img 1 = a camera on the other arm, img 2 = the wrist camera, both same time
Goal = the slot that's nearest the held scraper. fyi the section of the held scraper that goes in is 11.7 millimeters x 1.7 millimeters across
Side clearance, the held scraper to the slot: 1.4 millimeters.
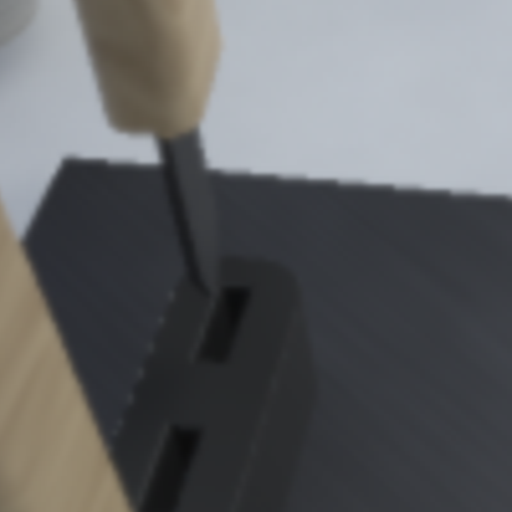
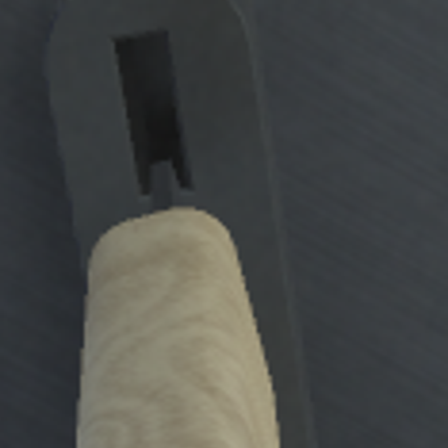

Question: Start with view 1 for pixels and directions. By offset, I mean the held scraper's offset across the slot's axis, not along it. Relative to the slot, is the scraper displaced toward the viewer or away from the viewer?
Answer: Toward the viewer
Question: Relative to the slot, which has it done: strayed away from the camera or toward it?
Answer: toward
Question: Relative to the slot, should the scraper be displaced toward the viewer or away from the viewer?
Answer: Away from the viewer
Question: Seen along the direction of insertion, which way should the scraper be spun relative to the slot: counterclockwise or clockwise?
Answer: It should be spun clockwise.
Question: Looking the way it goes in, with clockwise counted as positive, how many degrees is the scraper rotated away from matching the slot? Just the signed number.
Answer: -6.0
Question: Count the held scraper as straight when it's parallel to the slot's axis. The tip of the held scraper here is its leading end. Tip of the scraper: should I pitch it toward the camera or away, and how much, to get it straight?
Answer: Toward, 1.8°
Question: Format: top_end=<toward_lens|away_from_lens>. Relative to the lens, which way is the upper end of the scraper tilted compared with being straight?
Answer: top_end=toward_lens
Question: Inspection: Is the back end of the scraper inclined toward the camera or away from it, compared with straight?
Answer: The back end is inclined 1.8° toward the camera.
